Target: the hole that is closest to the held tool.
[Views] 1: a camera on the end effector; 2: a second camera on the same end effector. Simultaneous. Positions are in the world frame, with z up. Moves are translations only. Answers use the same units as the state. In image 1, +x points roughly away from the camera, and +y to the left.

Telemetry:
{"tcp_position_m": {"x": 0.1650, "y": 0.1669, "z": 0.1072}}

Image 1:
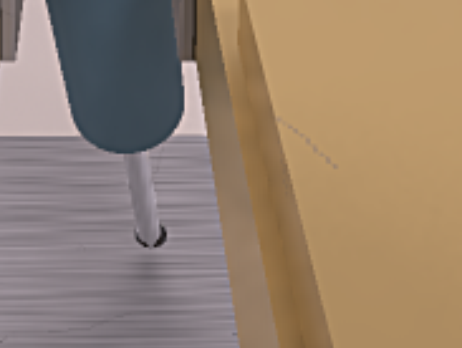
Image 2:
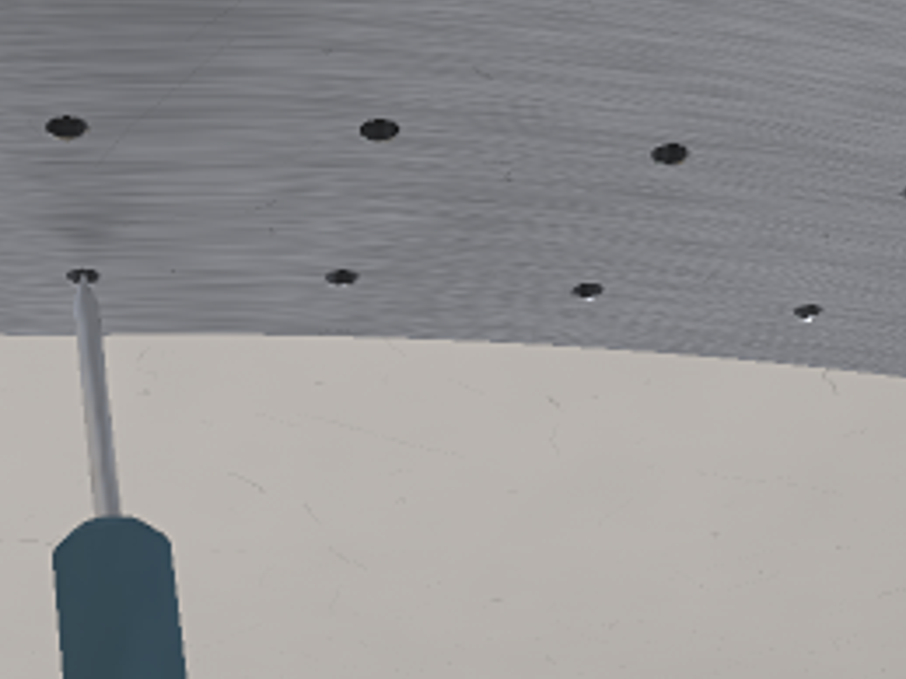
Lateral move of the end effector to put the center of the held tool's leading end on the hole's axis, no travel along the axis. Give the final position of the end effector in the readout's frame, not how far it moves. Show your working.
Now at {"x": 0.1650, "y": 0.1669, "z": 0.1072}
Move by {"x": 0.0024, "y": -0.0002, "z": 0.0000}
x: 0.1650 + 0.0024 = 0.1674
y: 0.1669 - 0.0002 = 0.1667
z: 0.1072 + 0.0000 = 0.1072
Answer: {"x": 0.1674, "y": 0.1667, "z": 0.1072}
